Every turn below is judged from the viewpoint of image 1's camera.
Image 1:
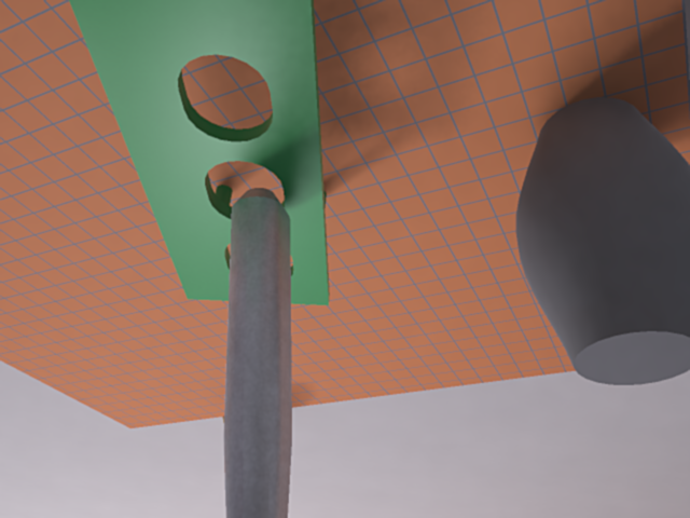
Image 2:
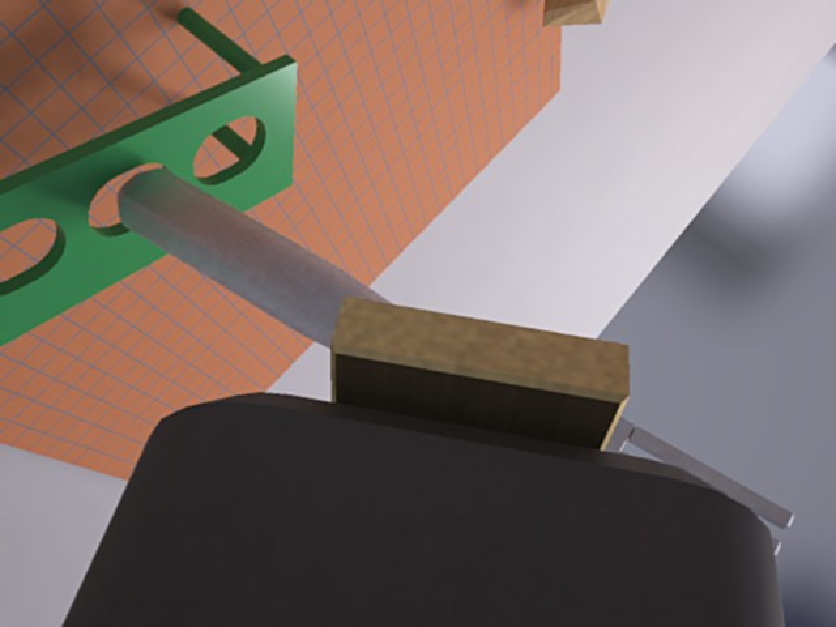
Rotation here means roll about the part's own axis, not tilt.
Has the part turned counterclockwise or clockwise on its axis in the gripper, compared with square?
counterclockwise
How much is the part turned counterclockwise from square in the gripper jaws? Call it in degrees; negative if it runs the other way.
13
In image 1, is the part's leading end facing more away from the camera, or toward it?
away
